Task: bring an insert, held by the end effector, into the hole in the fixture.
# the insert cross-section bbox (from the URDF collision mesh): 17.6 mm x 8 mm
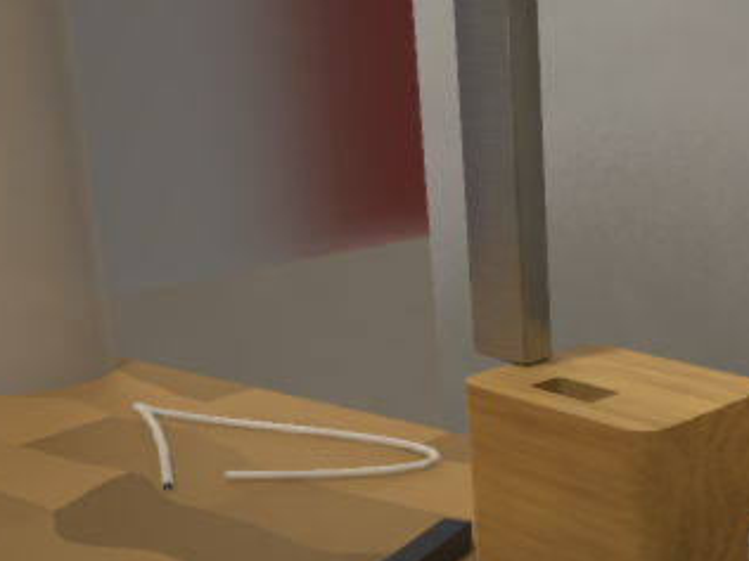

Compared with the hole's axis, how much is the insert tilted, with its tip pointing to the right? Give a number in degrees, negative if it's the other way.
0
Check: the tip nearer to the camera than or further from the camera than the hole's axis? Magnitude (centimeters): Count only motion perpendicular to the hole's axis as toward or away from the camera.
Further, 2.5 cm
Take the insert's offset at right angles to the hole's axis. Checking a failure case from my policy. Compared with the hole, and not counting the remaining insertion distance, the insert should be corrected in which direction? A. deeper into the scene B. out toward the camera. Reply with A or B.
B
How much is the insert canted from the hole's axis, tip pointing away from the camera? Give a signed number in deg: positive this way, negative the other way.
0
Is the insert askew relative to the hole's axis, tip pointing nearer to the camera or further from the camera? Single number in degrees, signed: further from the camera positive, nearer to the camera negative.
0
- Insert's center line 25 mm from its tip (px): [507, 244]
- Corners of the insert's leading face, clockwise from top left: [479, 354], [500, 348], [547, 360], [525, 366]
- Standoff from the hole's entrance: 0.0 cm
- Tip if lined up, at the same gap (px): [574, 388]
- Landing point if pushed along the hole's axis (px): [512, 358]
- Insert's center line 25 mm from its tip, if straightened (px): [506, 244]
